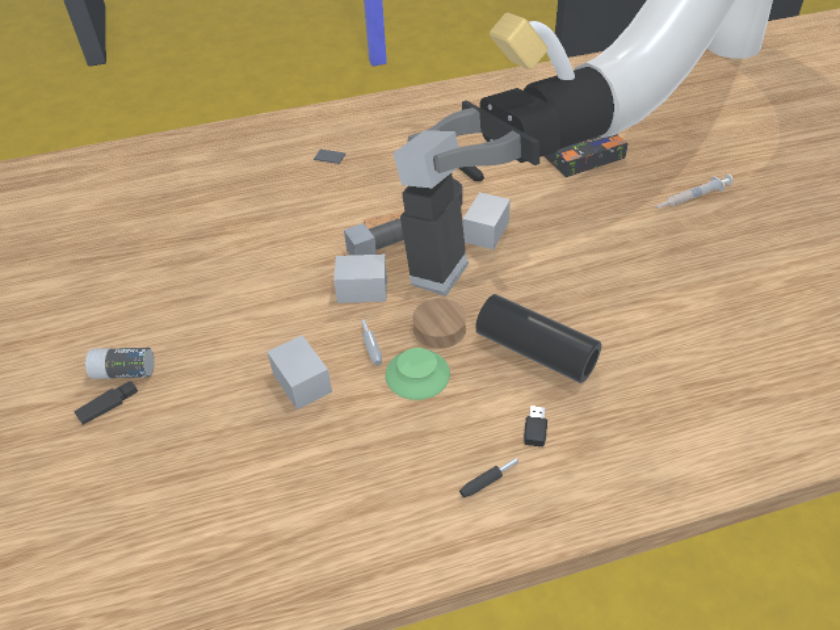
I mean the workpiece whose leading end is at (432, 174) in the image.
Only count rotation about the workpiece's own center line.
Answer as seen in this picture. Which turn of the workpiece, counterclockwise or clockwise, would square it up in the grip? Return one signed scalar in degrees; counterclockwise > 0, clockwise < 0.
-28
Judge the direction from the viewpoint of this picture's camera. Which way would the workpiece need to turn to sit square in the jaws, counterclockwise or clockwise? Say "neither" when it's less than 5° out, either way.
Clockwise
